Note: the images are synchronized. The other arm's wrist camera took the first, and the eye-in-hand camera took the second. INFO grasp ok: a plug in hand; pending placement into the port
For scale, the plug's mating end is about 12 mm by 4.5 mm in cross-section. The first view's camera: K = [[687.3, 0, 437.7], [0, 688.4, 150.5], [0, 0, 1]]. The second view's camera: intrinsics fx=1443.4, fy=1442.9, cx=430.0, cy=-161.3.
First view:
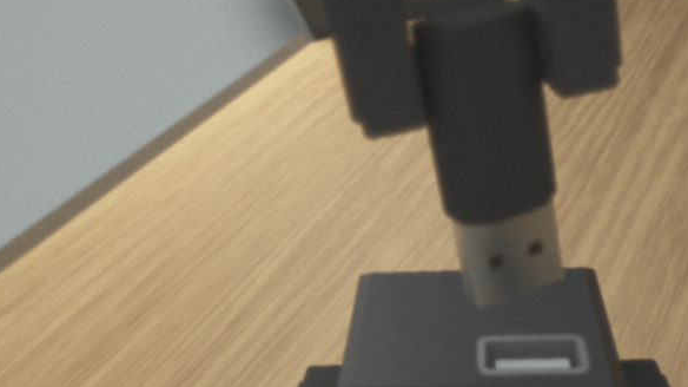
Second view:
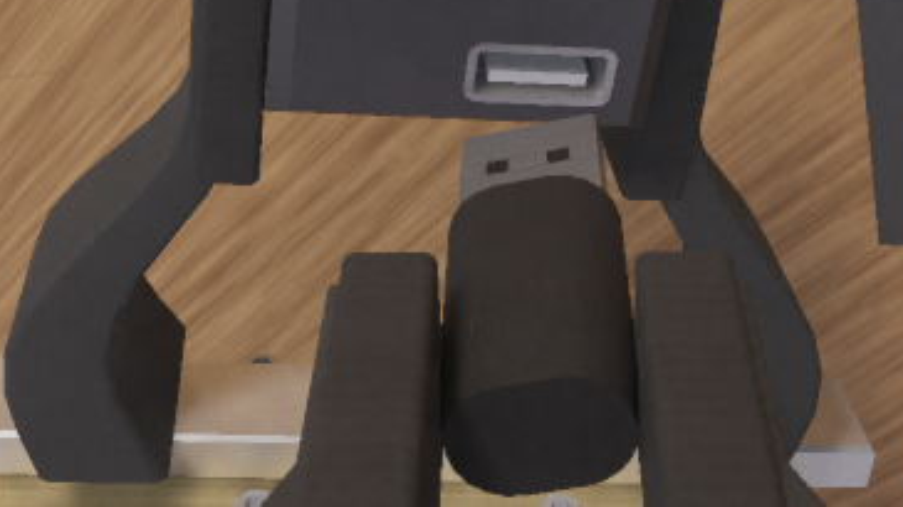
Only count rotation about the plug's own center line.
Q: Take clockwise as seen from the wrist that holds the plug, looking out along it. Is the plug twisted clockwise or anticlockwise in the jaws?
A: Anticlockwise
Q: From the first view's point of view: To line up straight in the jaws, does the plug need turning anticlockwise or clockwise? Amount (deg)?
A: Clockwise, 12 degrees
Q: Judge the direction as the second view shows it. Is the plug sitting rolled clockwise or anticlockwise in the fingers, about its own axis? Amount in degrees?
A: Anticlockwise, 12 degrees
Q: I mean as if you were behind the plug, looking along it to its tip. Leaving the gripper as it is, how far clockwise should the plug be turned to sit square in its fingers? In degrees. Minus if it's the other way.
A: 12
